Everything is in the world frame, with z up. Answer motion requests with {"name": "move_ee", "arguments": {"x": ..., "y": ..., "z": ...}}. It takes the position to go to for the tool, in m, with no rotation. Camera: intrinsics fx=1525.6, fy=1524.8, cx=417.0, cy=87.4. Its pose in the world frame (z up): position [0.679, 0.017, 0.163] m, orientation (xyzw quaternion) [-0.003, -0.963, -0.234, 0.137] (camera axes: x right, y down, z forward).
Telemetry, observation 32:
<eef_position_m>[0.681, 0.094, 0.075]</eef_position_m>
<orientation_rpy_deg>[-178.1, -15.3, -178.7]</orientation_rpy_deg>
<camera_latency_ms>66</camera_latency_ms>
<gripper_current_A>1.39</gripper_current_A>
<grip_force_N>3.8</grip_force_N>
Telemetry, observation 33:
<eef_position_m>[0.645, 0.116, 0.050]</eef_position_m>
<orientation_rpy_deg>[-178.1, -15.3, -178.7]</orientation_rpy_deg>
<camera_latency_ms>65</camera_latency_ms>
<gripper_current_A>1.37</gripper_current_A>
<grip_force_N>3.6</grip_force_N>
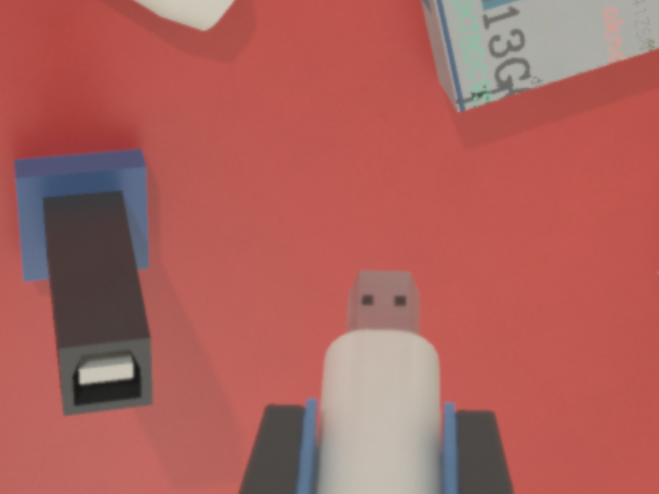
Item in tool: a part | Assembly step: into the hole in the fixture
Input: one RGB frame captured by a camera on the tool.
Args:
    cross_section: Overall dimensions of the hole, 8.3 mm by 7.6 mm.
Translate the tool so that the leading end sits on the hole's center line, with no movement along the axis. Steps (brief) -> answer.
Now at [0.645, 0.116, 0.050]
Move by [0.030, 0.020, 0.000]
x: 0.645 + 0.030 = 0.675
y: 0.116 + 0.020 = 0.136
z: 0.050 + 0.000 = 0.050
Final answer: {"name": "move_ee", "arguments": {"x": 0.675, "y": 0.136, "z": 0.050}}
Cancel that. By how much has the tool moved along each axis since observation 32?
[-0.036, 0.022, -0.025]
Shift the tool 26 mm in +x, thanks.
{"name": "move_ee", "arguments": {"x": 0.671, "y": 0.116, "z": 0.050}}
